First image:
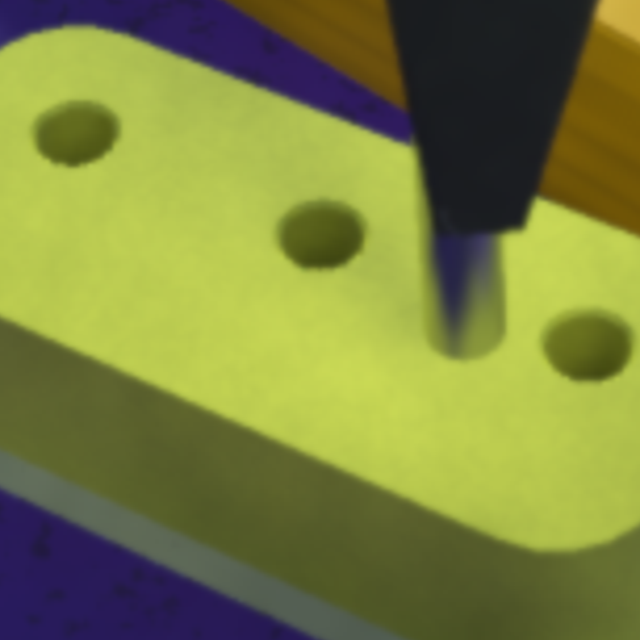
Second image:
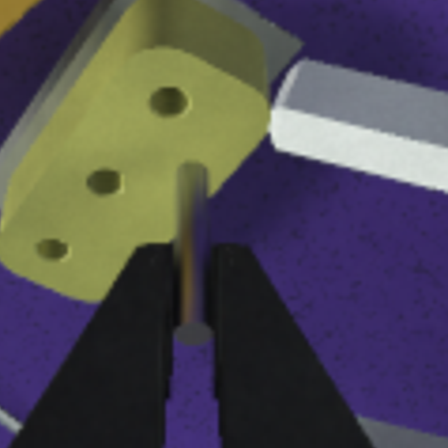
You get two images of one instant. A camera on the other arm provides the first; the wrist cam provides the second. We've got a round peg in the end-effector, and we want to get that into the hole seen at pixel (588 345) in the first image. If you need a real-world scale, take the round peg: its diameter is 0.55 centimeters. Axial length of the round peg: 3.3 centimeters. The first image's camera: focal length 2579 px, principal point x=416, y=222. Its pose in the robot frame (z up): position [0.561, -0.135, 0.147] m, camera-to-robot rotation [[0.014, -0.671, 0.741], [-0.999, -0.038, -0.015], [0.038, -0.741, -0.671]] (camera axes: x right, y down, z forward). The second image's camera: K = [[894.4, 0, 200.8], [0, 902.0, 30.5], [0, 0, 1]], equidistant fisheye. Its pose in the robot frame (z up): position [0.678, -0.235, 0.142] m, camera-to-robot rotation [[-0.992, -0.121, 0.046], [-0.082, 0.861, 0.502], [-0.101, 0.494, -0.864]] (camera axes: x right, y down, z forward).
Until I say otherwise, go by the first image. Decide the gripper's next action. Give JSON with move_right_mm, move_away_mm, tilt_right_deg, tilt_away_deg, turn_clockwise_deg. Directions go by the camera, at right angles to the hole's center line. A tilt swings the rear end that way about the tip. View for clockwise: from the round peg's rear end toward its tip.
{"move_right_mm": 8.4, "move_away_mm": 4.6, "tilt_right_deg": 1, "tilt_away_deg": 1, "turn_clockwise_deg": 0}
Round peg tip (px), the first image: x=464, y=328
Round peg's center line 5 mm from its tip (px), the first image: x=462, y=280
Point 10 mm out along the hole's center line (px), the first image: x=592, y=250
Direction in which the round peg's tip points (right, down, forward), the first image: [0.04, 0.66, 0.75]
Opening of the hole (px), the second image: x=169, y=103
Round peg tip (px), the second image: x=192, y=172
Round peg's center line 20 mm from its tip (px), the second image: x=192, y=265
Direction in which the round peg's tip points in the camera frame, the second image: [-0.01, -0.57, 0.82]
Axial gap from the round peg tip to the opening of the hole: 7.2 mm
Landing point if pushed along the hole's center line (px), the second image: x=192, y=144
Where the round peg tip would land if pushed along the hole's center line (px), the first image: x=465, y=394
